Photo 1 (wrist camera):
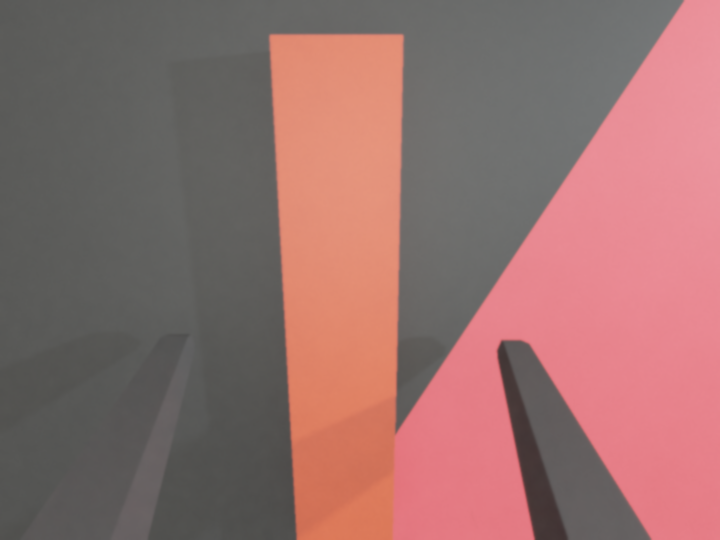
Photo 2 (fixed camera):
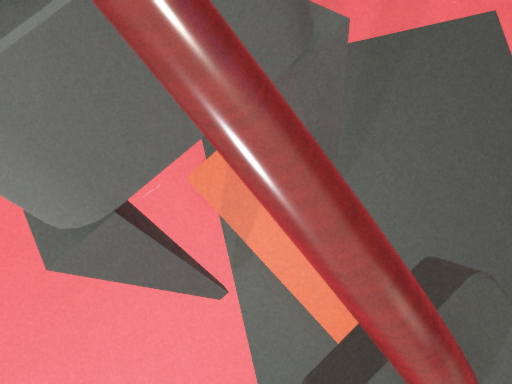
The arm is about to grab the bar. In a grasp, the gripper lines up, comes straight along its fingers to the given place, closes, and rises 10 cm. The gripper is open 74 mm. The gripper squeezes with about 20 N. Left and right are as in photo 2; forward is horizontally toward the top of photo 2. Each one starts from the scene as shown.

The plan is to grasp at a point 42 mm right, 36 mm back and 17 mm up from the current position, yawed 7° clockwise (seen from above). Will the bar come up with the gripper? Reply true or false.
false

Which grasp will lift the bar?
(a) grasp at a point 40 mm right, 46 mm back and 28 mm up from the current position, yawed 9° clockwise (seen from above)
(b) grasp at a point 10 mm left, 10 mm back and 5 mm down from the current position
(b)

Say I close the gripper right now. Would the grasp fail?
No.
